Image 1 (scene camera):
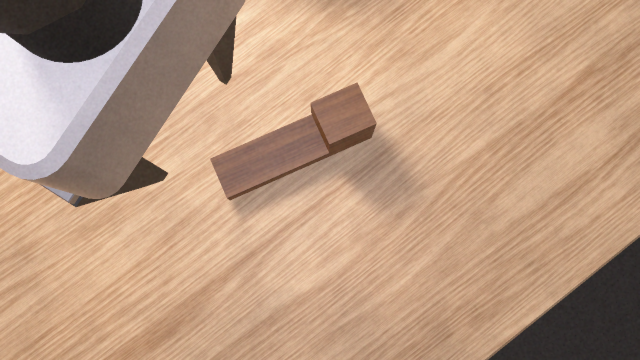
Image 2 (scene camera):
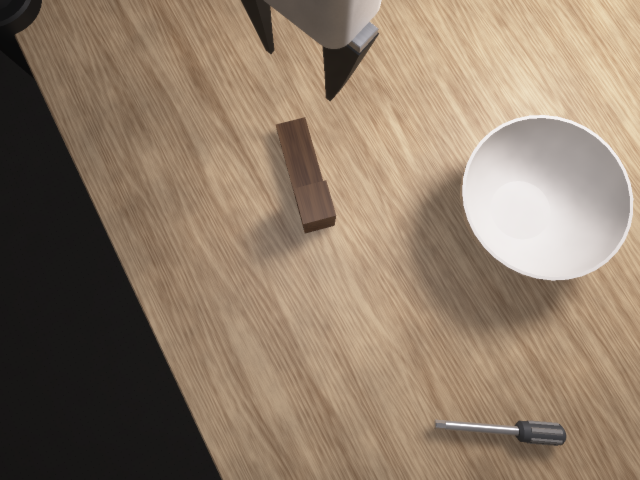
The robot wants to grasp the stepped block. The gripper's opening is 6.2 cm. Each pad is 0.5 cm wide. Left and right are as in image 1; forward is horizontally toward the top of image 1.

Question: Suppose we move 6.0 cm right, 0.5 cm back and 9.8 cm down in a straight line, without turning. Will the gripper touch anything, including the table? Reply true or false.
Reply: true
